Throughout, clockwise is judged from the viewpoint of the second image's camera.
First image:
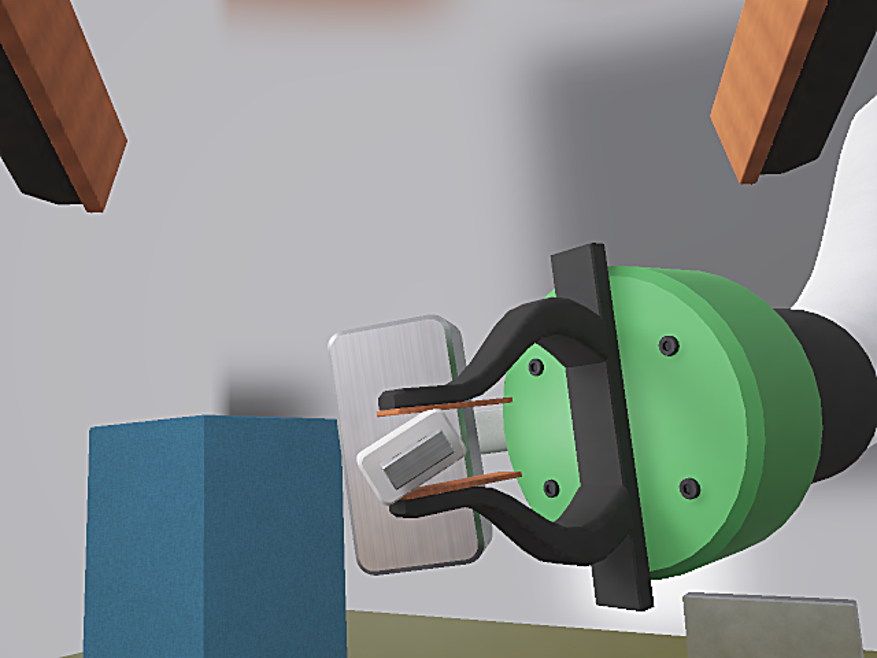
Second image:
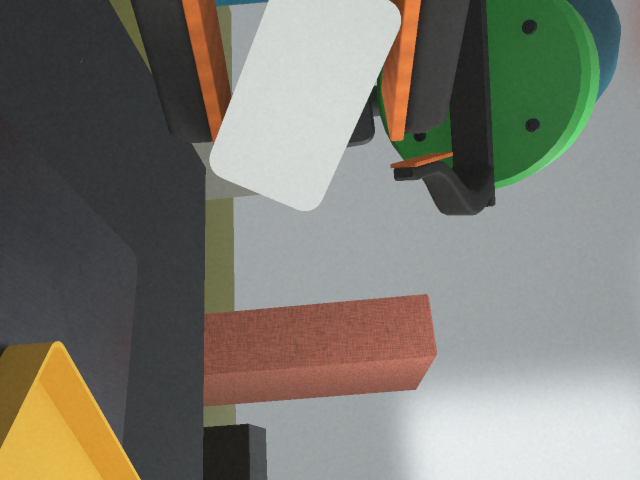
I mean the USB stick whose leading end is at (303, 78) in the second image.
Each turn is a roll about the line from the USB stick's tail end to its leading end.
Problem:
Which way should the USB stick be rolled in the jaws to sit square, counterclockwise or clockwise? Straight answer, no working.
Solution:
Counterclockwise
